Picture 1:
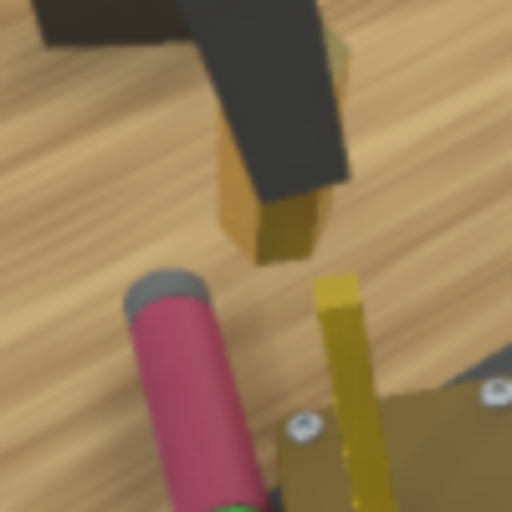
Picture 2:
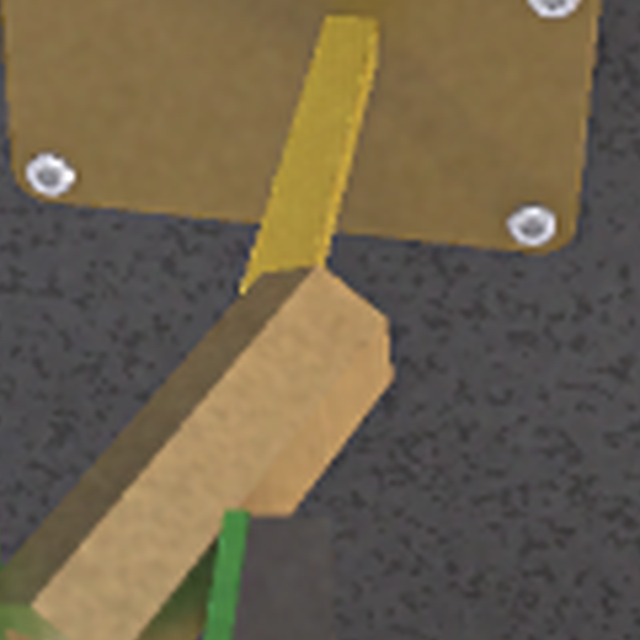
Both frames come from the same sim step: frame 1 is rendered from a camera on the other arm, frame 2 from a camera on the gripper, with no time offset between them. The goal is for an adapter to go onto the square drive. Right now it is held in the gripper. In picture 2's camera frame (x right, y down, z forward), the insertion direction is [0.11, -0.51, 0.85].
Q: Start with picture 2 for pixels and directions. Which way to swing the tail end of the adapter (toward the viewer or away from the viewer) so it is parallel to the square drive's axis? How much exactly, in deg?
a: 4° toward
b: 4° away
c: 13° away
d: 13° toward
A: d
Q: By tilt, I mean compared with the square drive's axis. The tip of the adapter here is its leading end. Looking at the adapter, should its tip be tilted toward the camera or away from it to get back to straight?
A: away
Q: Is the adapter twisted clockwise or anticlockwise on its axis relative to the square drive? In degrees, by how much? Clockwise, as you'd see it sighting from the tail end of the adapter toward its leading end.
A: Anticlockwise, 4°
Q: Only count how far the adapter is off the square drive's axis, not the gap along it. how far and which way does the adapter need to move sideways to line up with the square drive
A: 5.2 mm left
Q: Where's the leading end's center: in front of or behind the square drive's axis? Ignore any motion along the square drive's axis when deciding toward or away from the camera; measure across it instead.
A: In front
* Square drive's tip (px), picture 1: (336, 290)
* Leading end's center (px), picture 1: (274, 219)
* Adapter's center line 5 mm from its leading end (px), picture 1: (275, 202)
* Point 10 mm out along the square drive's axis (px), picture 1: (326, 237)
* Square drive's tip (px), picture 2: (273, 314)
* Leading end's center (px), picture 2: (327, 324)
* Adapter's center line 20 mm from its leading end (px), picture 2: (206, 473)
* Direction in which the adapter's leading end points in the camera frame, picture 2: [0.48, -0.55, 0.68]
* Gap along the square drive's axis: 8.9 mm
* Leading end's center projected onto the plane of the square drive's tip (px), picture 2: (341, 266)
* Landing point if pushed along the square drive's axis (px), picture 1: (284, 266)
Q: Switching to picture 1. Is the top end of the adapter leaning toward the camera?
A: Yes
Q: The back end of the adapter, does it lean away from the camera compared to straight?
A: No
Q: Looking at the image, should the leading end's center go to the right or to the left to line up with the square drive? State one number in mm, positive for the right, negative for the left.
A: 6.5
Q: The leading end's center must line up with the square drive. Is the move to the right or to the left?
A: Right
